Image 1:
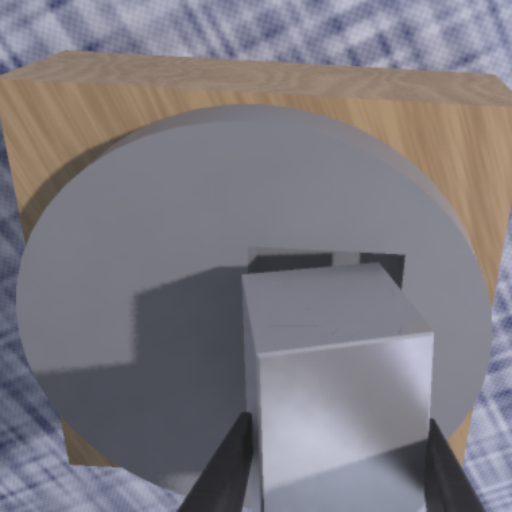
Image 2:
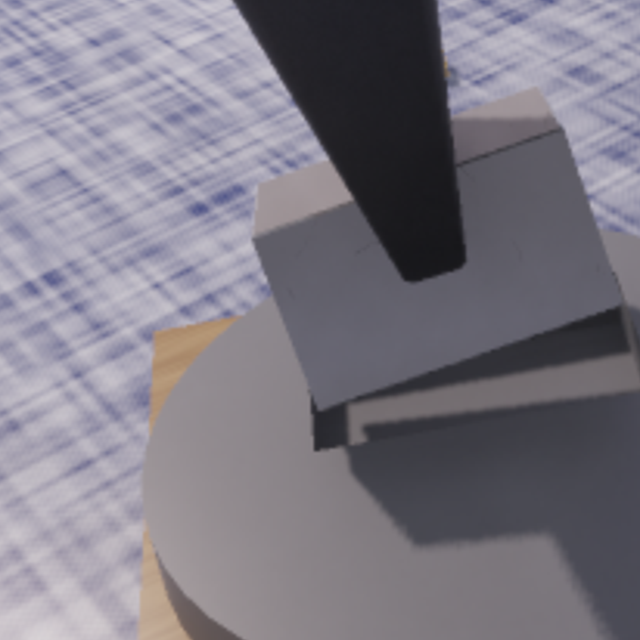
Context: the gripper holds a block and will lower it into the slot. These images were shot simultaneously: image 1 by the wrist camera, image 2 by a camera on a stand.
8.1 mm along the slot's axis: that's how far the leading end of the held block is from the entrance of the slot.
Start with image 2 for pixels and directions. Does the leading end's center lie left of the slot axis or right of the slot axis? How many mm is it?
left, 0.7 mm

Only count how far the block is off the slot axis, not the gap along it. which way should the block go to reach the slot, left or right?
right

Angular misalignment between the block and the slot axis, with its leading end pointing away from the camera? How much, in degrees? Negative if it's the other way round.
-15

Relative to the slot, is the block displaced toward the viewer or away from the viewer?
Toward the viewer

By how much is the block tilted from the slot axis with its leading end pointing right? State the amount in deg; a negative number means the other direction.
10

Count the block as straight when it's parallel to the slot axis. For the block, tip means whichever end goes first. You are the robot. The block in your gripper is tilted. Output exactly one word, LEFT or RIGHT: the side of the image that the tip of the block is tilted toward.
RIGHT

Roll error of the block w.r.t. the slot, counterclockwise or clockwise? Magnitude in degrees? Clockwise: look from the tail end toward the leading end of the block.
counterclockwise, 1°

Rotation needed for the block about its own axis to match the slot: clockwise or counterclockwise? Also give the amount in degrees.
clockwise, 1°
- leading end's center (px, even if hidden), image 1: (312, 375)
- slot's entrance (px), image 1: (322, 354)
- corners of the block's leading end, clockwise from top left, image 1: (243, 275), (375, 263), (370, 460), (251, 482)
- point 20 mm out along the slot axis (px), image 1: (316, 419)
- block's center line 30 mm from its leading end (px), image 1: (344, 471)
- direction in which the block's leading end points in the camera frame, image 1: [-0.25, -0.24, 0.94]
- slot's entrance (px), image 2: (472, 356)
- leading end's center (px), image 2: (463, 326)
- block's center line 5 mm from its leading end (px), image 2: (454, 300)
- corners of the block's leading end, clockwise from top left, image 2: (320, 344), (593, 249), (621, 306), (321, 410)
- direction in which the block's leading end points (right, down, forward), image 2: [0.33, 0.92, 0.23]
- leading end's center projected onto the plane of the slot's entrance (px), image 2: (469, 363)
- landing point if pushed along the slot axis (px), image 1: (314, 351)
